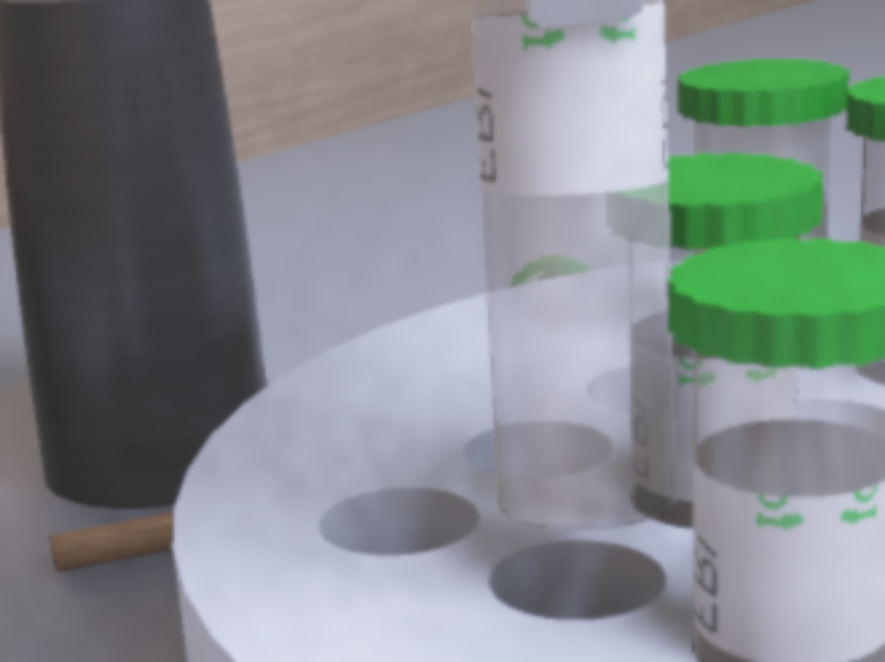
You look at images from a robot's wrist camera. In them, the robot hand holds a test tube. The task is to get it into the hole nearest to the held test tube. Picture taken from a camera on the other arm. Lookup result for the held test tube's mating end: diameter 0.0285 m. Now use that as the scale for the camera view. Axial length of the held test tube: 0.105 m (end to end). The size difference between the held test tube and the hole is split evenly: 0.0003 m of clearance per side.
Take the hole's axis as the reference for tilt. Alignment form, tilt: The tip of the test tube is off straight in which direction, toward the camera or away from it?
The tip is off straight by 8° toward the camera.

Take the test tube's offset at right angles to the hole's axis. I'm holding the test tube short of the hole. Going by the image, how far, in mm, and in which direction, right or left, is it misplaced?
1.9 mm, right
